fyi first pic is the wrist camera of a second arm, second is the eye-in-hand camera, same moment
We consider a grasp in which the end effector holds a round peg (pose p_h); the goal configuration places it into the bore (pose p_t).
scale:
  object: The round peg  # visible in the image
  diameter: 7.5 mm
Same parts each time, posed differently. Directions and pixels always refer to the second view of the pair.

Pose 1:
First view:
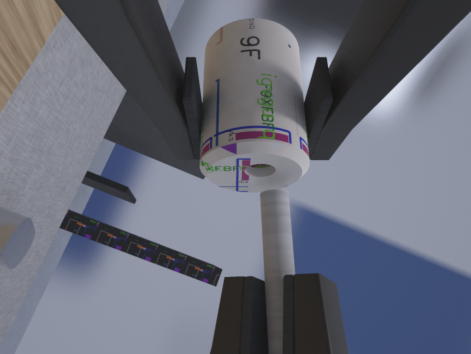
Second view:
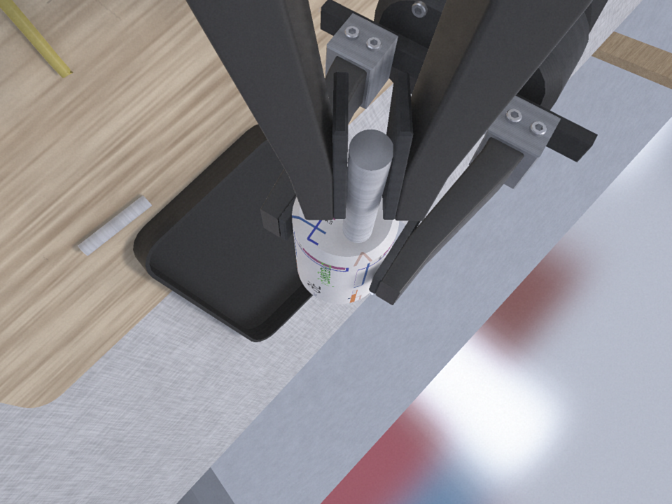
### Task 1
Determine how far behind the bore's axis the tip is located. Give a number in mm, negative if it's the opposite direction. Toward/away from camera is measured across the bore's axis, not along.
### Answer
-7

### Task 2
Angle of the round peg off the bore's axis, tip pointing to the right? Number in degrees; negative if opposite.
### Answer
0

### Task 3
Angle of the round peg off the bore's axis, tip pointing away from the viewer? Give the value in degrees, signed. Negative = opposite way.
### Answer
6

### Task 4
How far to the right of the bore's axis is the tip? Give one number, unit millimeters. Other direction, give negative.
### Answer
1

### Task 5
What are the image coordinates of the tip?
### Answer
(357, 228)

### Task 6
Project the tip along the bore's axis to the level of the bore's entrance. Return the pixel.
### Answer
(356, 233)

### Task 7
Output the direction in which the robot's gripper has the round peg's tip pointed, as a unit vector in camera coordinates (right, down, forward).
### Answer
[-0.01, 0.25, 0.97]

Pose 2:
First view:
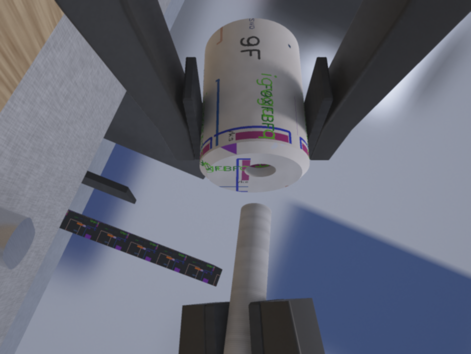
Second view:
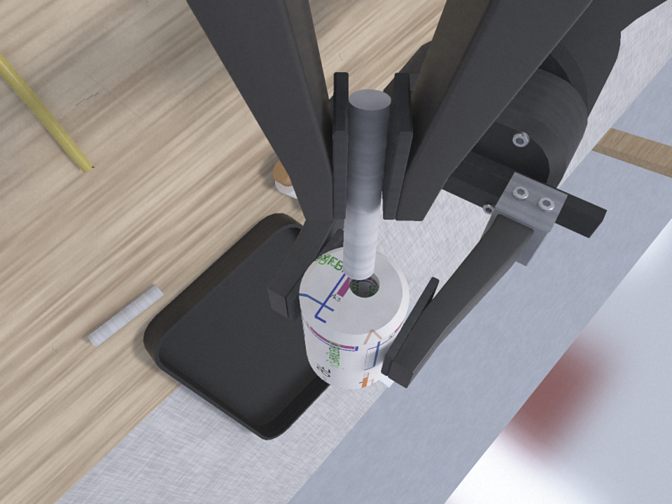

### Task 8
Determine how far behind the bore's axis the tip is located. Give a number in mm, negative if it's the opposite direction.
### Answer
-1

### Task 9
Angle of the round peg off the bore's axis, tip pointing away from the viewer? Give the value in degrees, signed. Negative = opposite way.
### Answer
-13

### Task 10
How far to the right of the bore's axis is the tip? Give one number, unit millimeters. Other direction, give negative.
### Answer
-2

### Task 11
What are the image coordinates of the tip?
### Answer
(358, 268)

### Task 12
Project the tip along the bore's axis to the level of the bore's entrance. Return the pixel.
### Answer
(356, 287)

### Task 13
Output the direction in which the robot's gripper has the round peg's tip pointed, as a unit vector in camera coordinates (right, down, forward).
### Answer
[-0.02, 0.70, 0.71]

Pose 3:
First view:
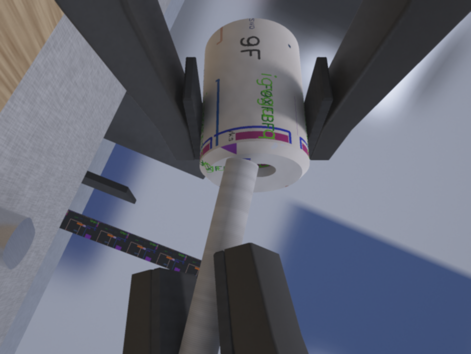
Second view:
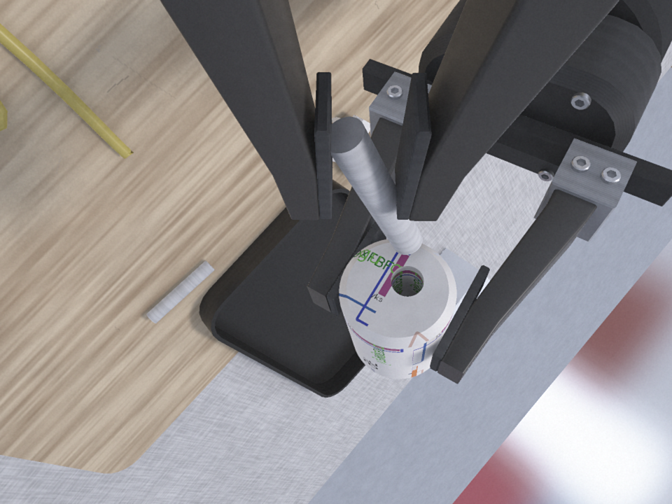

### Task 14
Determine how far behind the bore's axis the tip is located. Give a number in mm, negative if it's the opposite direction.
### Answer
10

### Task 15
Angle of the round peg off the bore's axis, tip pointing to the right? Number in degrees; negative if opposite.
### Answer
15

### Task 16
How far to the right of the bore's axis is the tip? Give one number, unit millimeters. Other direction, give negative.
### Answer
0

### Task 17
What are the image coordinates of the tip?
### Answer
(407, 240)

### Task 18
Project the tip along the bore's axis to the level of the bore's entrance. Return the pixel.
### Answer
(407, 244)

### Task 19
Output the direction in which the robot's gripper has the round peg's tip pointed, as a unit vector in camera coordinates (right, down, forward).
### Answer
[0.37, 0.40, 0.84]

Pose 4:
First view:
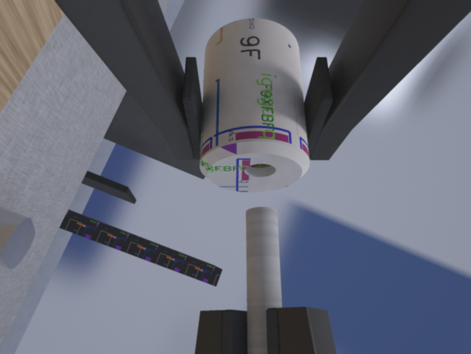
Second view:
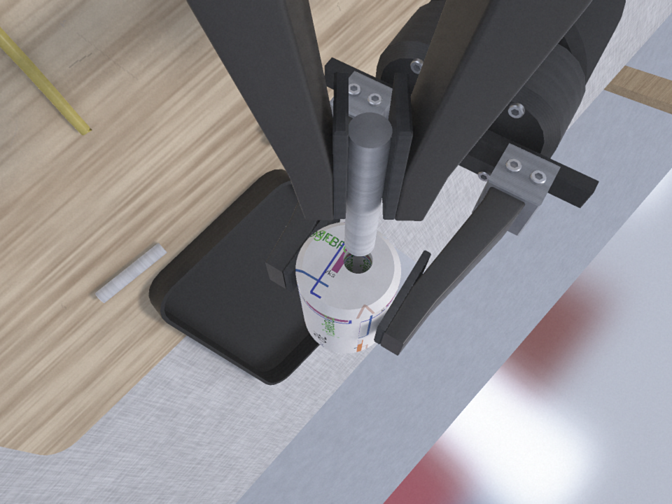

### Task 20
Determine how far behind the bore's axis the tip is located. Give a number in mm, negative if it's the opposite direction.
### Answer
0

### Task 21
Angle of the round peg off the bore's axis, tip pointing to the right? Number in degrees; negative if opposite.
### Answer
0

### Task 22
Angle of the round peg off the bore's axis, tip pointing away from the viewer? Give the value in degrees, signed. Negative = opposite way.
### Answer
0

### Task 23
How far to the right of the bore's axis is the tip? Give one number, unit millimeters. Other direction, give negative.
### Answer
0

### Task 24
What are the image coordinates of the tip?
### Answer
(359, 242)

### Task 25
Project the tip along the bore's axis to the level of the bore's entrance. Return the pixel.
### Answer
(358, 260)

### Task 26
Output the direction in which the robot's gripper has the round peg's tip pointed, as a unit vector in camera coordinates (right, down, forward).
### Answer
[0.00, 0.42, 0.91]
